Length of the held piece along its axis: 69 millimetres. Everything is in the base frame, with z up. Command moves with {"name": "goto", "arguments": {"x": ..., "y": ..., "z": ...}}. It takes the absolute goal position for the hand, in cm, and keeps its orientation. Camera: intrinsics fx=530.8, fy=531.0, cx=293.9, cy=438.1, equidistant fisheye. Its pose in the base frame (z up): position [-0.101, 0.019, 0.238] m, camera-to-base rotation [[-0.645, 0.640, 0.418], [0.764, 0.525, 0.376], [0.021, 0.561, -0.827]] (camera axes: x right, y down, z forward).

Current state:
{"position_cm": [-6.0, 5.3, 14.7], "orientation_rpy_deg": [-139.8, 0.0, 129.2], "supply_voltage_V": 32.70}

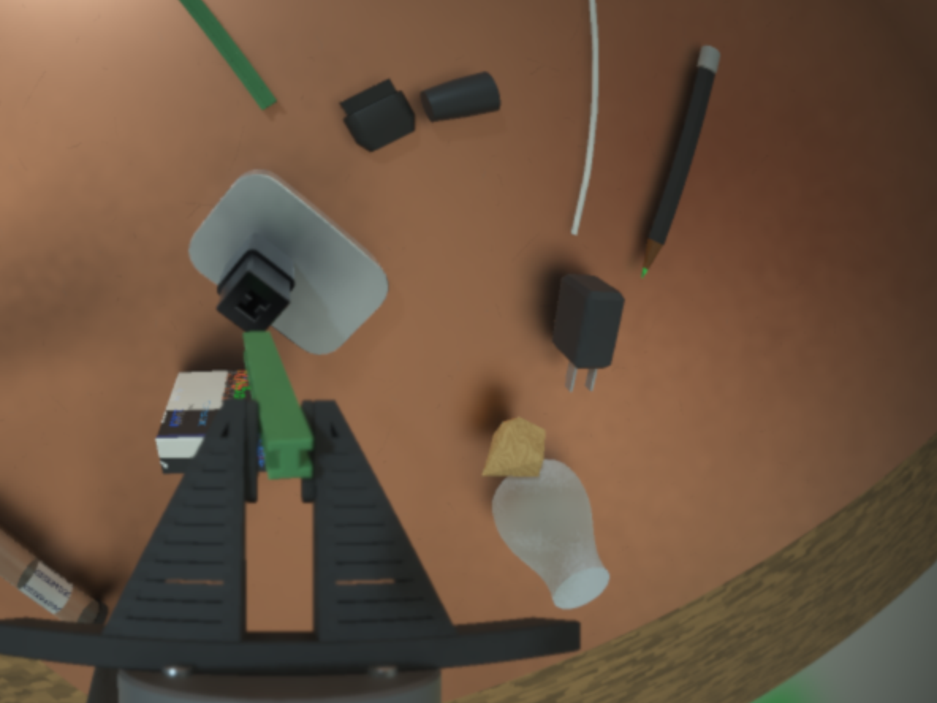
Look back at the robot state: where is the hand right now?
[-6.0, 5.3, 14.7]
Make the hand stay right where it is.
{"name": "goto", "arguments": {"x": -6.0, "y": 5.3, "z": 14.7}}
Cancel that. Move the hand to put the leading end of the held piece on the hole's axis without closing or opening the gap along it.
{"name": "goto", "arguments": {"x": -6.0, "y": 5.0, "z": 14.7}}
